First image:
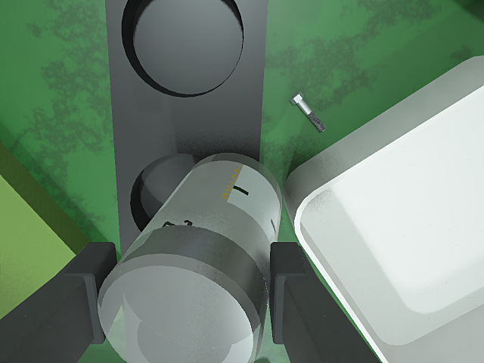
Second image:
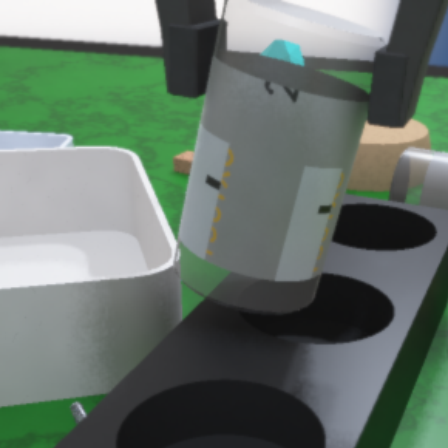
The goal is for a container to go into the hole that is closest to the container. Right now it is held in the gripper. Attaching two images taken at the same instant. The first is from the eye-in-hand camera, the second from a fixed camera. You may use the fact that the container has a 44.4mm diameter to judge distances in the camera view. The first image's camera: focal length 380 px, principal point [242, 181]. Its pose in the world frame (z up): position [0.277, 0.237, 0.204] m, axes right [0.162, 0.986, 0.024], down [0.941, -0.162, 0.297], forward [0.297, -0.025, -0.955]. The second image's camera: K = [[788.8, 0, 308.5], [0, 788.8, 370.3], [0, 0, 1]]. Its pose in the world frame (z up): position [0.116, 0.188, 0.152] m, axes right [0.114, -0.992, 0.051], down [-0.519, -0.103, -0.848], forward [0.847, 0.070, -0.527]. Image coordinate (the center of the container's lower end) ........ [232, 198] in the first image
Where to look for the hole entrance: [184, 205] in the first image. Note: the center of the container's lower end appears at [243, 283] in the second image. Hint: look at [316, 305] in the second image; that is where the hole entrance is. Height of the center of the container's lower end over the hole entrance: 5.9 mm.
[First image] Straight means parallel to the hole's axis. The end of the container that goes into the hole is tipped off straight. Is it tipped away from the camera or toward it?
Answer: toward
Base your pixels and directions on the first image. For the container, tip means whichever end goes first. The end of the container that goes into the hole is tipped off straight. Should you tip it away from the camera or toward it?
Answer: away
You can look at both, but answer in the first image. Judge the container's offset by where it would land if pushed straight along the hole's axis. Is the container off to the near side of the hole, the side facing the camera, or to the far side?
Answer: near
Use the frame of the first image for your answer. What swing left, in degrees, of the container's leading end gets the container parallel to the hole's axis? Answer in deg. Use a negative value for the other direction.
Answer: +9
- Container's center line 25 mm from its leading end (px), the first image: [220, 227]
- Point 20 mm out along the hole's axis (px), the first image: [178, 223]
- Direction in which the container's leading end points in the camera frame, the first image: [0.16, -0.39, 0.91]
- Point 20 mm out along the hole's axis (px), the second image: [320, 245]
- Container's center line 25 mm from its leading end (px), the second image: [262, 206]
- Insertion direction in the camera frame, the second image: [-0.05, 0.85, 0.53]
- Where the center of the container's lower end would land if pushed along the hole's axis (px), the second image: [243, 300]
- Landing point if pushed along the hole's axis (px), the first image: [232, 194]
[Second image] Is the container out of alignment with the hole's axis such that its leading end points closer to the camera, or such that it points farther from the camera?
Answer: Closer
